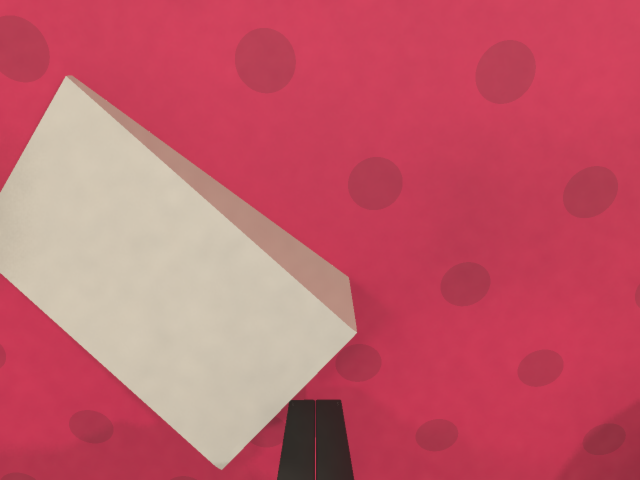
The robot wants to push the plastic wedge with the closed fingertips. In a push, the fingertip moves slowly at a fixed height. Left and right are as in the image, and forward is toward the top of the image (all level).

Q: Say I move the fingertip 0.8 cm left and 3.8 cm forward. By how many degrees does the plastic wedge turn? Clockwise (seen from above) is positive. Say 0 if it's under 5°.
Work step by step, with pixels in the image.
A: The push goes from (315, 412) to (285, 308).
In the image, it goes mostly up.
The center of mass is at (194, 300). Projected to the push's height, it's at (192, 305).
The push's line passes right of the center of mass.
Pushing up, right of the center of mass, turns it counterclockwise.
Answer: -18

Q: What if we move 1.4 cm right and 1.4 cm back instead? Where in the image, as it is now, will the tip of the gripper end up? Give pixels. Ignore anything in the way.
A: (359, 445)

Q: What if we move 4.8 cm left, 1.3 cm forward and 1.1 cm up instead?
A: (142, 409)
